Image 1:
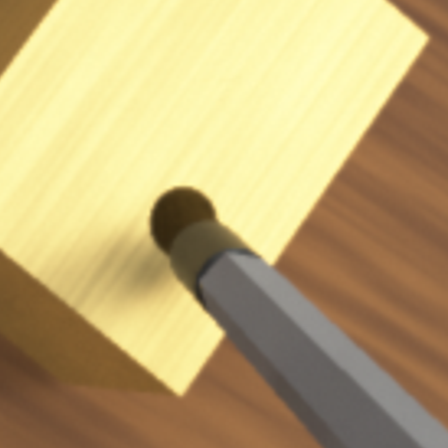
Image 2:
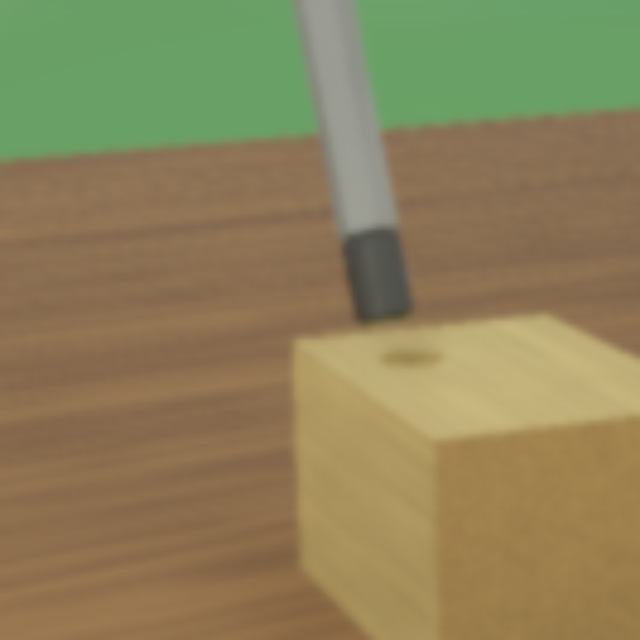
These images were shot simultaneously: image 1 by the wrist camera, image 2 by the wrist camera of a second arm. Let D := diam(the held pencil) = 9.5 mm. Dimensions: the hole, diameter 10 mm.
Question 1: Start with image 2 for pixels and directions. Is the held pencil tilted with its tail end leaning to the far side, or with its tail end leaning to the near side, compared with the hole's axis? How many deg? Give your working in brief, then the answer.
If it were straight, the held pencil would be seen about 77° from end-on
It's seen about 97° from end-on
Its tail end leans 97 - 77 = 20° to the far side, so its leading end points to the near side
So: 20° to the far side

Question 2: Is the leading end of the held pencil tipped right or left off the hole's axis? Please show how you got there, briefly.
Leading end at (386, 323)
30 mm back along its center line: (349, 134)
If it were straight, that would be at (382, 128)
The difference has a component of 34.2 px left
At about 6.57 px/mm, that's 34.2 / 6.57 = 5.2 mm
Its tail end leans asin(5.2 / 30) = 10° that way, so its leading end points right
So: Right

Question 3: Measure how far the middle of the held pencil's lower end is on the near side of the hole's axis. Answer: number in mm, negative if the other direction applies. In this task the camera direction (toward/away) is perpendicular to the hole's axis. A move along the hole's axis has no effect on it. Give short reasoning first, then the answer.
Image 2: leading end at (386, 323), hole at (411, 358)
Image 1: leading end at (204, 253), hole at (184, 223)
Let g be the gap along the axis, d the offset away from image 2's camera, and s the offset to the right in image 2
s ≈ -3.7 mm
In image 2 it looks 5.4 mm out along the axis: 0.97 g + 0.24 d = 5.4
In image 1 it looks 2.0 mm out along the axis: 0.45 g - 0.81 d - 0.38 s = 2.0
Solving: g = 5.1 mm, d = 2.1 mm
So: -2.1

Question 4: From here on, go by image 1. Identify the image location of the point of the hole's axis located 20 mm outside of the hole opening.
(261, 214)

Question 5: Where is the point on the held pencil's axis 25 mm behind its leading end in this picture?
(263, 315)

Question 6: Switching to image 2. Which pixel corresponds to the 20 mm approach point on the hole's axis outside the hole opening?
(408, 230)

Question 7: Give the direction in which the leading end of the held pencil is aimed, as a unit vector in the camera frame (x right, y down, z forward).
[0.19, 0.98, 0.03]

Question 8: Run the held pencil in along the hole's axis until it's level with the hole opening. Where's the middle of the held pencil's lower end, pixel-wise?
(387, 355)

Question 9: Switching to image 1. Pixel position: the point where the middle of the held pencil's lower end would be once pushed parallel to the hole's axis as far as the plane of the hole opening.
(185, 255)
